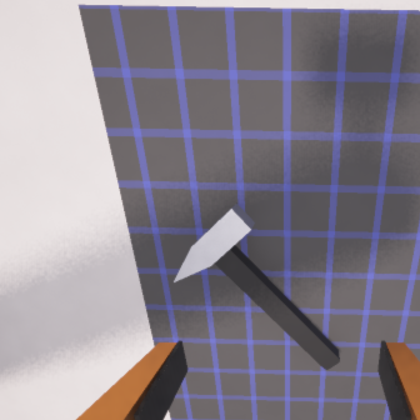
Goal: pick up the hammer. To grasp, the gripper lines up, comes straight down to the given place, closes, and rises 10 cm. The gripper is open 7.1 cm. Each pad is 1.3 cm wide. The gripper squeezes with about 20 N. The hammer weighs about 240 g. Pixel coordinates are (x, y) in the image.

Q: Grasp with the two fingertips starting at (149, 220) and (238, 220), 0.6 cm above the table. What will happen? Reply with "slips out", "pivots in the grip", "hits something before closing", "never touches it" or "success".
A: hits something before closing
